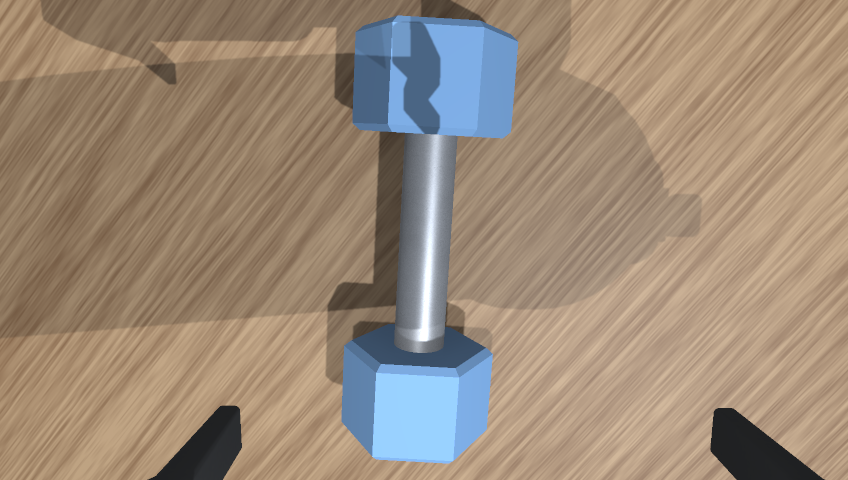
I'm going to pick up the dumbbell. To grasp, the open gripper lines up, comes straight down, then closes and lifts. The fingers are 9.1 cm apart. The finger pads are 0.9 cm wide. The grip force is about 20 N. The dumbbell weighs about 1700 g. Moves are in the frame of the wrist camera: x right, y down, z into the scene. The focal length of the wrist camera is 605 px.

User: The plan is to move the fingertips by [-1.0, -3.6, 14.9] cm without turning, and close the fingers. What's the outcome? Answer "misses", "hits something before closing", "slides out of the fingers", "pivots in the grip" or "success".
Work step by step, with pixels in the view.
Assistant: Open fingertips: [320, 241] and [527, 242]
Their height above the table: 4.8 cm
Way in: clear.
Between the pads: nothing. They close 0.5 cm short of it.
Answer: misses

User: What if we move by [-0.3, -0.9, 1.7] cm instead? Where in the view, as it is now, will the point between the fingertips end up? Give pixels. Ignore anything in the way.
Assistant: [457, 363]

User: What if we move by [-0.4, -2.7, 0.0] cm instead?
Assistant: [454, 289]
